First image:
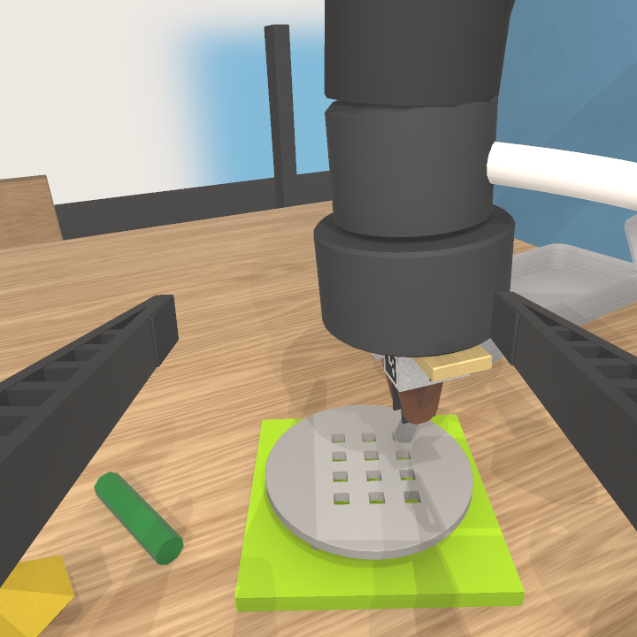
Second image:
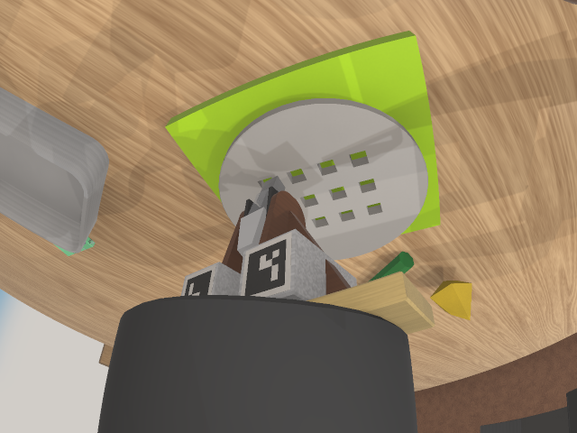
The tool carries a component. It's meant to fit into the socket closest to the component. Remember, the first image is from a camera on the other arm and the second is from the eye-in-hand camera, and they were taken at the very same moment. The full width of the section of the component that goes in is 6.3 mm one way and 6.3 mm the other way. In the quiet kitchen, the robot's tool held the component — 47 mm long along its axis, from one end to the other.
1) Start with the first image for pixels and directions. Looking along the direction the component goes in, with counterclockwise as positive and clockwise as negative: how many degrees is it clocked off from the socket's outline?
9.7°

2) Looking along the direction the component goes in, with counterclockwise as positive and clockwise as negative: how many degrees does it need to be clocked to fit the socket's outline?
-9.7°

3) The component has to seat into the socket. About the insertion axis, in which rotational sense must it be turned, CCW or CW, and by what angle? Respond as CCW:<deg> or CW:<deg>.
CW:9.7

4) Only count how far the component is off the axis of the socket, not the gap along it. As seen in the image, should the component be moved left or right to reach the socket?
Left

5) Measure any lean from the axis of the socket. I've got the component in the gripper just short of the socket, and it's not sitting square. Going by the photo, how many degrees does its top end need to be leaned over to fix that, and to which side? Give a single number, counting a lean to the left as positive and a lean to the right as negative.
16.8°

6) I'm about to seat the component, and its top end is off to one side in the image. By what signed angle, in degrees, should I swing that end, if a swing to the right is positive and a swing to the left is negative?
-16.8°

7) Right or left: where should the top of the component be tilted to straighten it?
left

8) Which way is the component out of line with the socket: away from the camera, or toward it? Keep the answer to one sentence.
It is out of line toward the camera.

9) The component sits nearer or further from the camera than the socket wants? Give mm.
Nearer, 4 mm.

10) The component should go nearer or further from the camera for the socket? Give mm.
Further, 4 mm.
